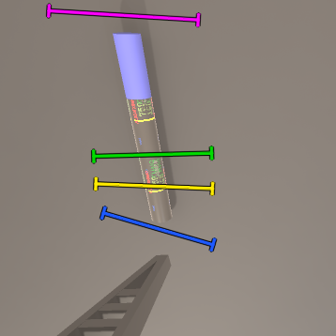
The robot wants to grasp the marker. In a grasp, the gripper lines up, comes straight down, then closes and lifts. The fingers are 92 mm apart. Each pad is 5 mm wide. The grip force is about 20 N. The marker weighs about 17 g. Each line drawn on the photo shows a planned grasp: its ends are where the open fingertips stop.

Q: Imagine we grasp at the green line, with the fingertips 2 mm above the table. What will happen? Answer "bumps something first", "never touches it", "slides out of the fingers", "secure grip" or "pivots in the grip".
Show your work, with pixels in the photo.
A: Open fingertips: [93, 156] and [211, 153]
Way in: clear.
The fingers overlap it by 14 mm from their tips.
Width at the pads: 15 mm
Once gripped, the pads press on it head-on.
Weight: about 17 g
Center of mass: [146, 137], 16 mm horizontally from the middle of where it's gripped
The pads can hold that.
Answer: secure grip
